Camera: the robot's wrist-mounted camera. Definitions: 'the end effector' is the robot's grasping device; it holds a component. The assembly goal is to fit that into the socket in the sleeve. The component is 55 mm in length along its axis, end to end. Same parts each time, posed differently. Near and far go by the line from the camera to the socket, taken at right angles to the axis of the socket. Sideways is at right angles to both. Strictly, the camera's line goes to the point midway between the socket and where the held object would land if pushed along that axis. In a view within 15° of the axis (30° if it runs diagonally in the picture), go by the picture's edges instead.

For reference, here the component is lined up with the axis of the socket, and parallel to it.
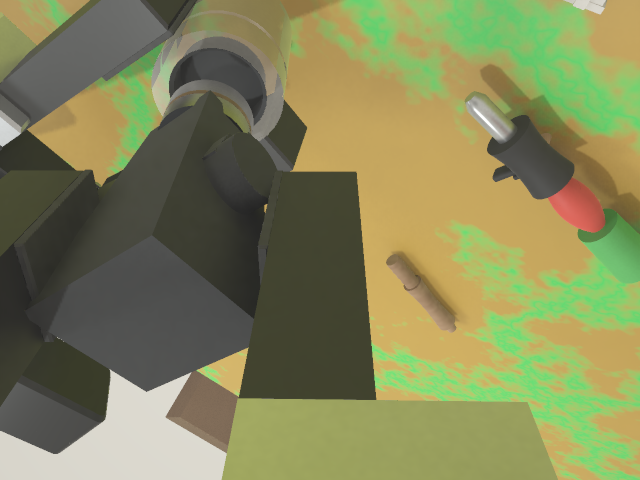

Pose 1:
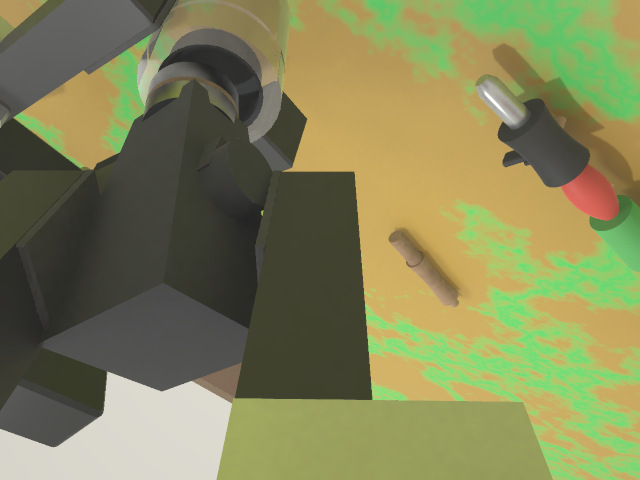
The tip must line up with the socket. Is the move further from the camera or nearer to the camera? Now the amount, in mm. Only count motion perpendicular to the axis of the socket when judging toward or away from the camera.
nearer, 1.1 mm
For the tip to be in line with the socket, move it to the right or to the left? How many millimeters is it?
right, 2.7 mm
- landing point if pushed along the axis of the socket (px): (195, 93)
